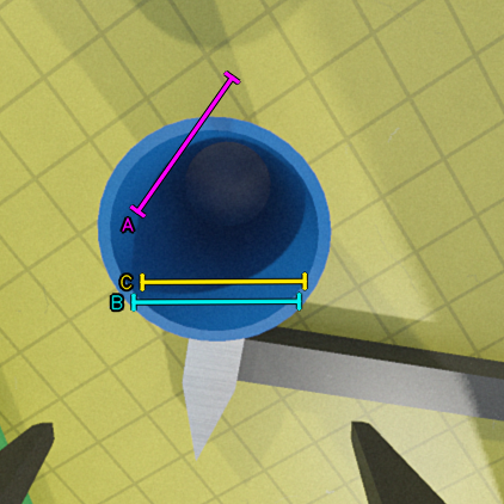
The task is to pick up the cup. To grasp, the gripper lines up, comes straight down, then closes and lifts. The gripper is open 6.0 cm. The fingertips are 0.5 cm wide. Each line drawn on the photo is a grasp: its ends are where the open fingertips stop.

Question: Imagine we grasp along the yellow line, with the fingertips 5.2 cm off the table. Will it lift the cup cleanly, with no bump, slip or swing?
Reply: No
